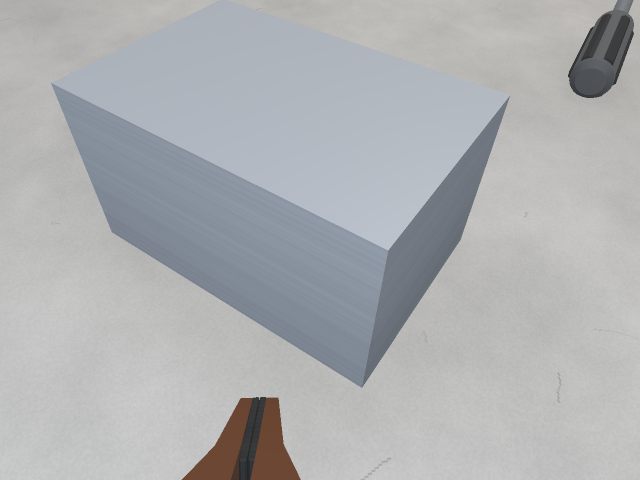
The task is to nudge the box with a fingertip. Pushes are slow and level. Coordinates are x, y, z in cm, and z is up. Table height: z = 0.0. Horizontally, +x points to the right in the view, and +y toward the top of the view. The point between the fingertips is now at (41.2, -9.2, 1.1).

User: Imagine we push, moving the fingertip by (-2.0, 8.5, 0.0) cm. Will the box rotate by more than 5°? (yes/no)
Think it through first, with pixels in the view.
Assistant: The push goes from (260, 423) to (222, 189).
In the view, it goes mostly up.
The center of mass is at (285, 172). Projected to the push's height, it's at (286, 214).
The push's line passes left of the center of mass.
Pushing up, left of the center of mass, turns it clockwise.
Answer: yes

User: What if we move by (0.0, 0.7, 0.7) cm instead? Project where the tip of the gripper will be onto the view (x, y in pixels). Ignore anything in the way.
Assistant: (260, 382)
